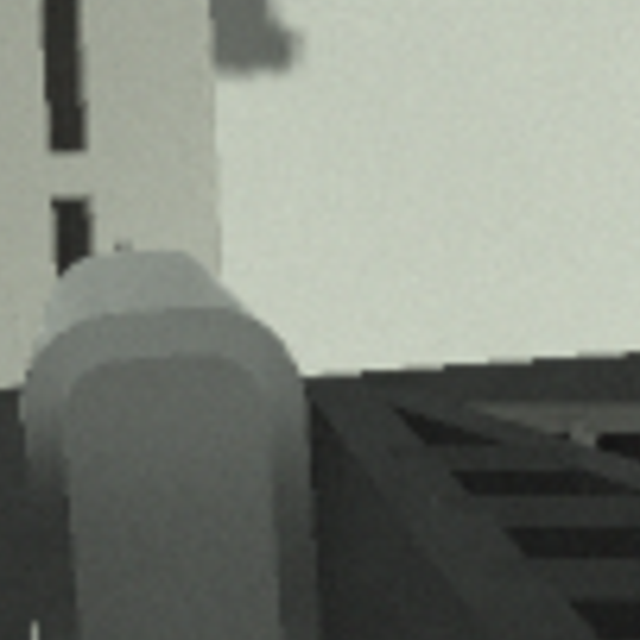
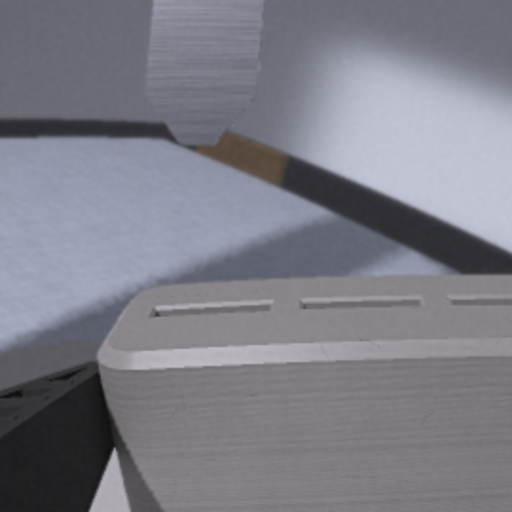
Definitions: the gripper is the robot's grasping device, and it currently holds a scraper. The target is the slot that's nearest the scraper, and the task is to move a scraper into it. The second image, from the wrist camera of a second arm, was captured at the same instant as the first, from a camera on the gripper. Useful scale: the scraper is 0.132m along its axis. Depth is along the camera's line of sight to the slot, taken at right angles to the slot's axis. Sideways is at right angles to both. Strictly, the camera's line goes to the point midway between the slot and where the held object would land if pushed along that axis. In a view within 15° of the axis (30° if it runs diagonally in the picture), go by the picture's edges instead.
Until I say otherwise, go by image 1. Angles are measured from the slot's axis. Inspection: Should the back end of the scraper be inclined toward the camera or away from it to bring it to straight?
The back end should be inclined 14° away from the camera.

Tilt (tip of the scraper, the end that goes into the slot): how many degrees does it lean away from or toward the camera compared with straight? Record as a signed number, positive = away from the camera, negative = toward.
14°

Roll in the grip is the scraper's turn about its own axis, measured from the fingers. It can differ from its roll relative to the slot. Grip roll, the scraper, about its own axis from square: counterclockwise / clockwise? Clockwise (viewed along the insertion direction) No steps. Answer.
counterclockwise

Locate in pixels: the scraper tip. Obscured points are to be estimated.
[128, 321]

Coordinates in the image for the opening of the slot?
[74, 282]

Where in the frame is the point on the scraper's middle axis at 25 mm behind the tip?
[132, 341]

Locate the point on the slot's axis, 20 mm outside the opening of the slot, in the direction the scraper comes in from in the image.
[119, 307]

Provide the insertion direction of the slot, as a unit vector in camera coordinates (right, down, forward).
[-0.24, -0.32, 0.92]

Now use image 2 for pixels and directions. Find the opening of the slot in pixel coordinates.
[211, 308]

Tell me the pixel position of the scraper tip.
[196, 144]

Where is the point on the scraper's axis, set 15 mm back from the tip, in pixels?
[204, 51]

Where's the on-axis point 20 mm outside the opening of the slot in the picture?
[201, 188]

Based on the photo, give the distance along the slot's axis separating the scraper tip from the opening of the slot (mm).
26.9

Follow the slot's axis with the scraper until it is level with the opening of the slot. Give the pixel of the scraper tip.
[210, 306]

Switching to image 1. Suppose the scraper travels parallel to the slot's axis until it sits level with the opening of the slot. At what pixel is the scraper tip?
[68, 285]

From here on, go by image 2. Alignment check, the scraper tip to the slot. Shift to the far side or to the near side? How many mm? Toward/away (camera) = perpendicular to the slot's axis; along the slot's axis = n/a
0.8 mm to the near side
